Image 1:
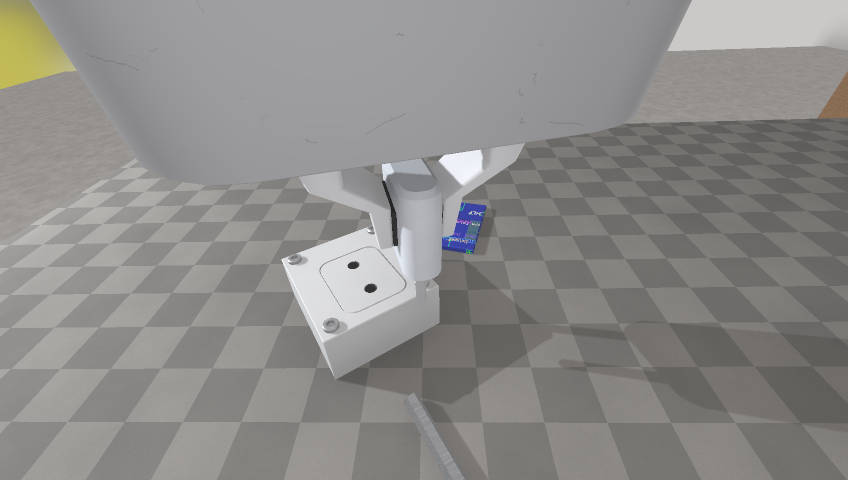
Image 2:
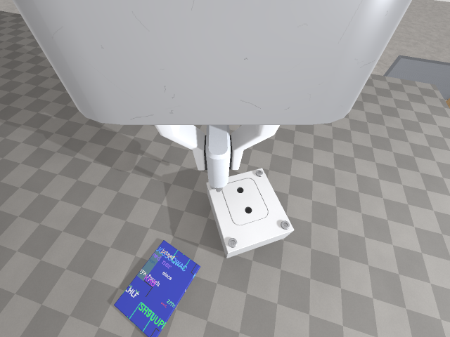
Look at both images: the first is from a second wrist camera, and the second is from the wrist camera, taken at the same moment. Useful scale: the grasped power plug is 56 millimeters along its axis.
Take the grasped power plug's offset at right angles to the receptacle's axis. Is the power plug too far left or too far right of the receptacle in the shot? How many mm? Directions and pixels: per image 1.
Right, 23 mm

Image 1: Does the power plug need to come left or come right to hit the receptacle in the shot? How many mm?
Left, 23 mm

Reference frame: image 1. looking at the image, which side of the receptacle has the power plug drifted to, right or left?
right

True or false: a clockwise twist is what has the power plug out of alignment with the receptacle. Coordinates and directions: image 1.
True

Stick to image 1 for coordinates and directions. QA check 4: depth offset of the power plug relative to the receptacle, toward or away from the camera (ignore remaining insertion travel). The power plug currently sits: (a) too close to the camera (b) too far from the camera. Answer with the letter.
a
